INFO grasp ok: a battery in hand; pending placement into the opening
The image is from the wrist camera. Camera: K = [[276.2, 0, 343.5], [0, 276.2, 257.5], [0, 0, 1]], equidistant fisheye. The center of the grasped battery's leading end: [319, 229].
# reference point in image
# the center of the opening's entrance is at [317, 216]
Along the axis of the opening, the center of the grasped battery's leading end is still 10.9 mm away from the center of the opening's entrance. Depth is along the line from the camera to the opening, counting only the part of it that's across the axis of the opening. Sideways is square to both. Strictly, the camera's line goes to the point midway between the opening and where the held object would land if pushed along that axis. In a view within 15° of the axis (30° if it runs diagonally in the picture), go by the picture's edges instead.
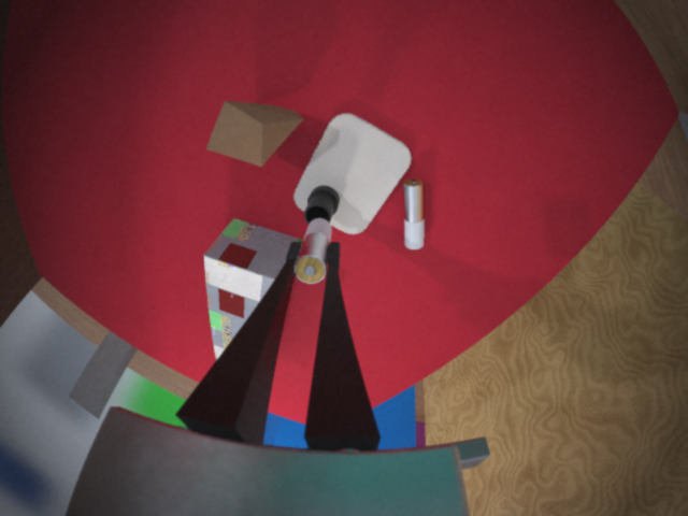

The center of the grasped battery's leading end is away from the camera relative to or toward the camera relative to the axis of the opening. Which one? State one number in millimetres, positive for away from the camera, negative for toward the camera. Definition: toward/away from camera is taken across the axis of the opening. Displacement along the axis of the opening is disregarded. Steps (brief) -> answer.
Tip at [319, 229], opening at [317, 216]
Gap along the axis ≈ 10.9 mm
Pushed straight in, it lands at [323, 220]
Its miss has a component of 1.6 px away from the camera
Scale that way ≈ 1.36 px/mm
Offset = 1.6 / 1.36 = 1.2 mm
Answer: 1.2
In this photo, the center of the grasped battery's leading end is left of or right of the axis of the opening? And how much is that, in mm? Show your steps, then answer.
Tip at [319, 229], opening at [317, 216]
Gap along the axis ≈ 10.9 mm
Pushed straight in, it lands at [323, 220]
Its miss has a component of 6.9 px right
Scale that way ≈ 1.59 px/mm
Offset = 6.9 / 1.59 = 4.3 mm
Answer: 4.3 mm right
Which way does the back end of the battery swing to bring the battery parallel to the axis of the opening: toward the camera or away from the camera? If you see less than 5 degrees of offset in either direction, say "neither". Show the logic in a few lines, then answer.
If it were straight, the battery would be seen about 33° from end-on
It's seen about 21° from end-on
Its back end leans 33 - 21 = 12° toward the camera, so its tip points away from the camera
Answer: Away
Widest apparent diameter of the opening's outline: 24 px
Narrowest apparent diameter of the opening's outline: 20 px
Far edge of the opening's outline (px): [313, 225]
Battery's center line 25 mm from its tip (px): [315, 246]
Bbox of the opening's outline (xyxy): [305, 206, 329, 226]
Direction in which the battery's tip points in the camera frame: [0.01, -0.45, 0.89]
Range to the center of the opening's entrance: 17.4 cm
